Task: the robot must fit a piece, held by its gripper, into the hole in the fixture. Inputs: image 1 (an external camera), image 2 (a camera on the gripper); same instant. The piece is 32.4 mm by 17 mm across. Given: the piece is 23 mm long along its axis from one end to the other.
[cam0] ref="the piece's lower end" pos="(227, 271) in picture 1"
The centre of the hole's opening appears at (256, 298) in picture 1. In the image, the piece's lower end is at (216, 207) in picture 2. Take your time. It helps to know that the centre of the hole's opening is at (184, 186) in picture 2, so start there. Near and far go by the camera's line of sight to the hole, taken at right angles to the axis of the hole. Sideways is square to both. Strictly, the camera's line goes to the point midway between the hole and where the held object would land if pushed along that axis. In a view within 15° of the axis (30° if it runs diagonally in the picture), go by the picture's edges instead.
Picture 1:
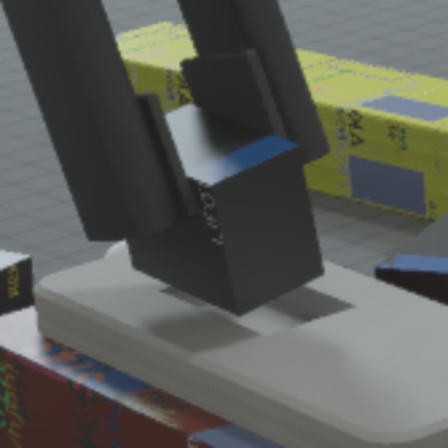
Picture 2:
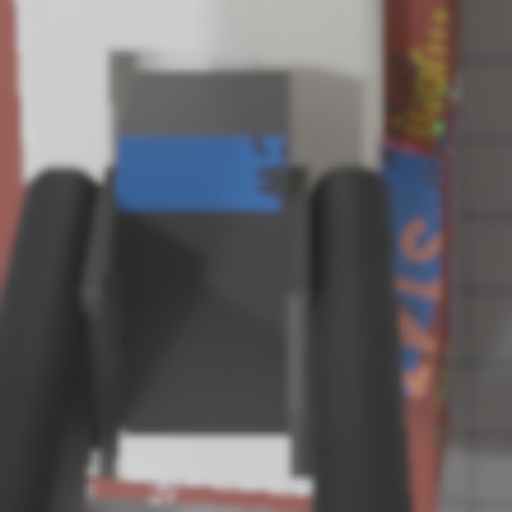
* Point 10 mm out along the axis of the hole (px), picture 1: (251, 241)
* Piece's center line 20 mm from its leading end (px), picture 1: (203, 162)
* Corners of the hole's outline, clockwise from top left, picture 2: (106, 47), (257, 54), (260, 320), (115, 311)
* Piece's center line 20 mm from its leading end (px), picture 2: (206, 277)
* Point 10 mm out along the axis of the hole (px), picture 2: (164, 219)
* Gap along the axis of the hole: 6.1 mm
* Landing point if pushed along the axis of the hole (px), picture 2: (227, 188)
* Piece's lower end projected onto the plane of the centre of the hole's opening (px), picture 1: (230, 306)
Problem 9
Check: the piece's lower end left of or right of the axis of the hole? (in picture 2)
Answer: Right
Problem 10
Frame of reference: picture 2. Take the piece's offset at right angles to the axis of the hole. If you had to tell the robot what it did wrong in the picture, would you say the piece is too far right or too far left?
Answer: I'd say it's too far right.
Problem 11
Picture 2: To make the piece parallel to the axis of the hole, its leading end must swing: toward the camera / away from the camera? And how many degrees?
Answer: Toward, 5.6 degrees
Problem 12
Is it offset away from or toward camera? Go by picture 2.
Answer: Toward
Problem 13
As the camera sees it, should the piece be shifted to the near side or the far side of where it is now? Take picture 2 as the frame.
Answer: the far side
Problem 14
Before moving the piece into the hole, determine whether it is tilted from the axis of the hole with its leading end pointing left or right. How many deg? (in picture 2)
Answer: Left, 7.1 degrees
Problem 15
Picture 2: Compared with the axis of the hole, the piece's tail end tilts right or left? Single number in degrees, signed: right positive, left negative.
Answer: 7.1
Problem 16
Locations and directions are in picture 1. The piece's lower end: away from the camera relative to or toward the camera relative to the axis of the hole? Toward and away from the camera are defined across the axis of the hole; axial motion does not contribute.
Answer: Toward
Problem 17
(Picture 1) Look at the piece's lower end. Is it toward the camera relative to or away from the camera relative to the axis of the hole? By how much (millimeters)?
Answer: Toward, 2.8 mm
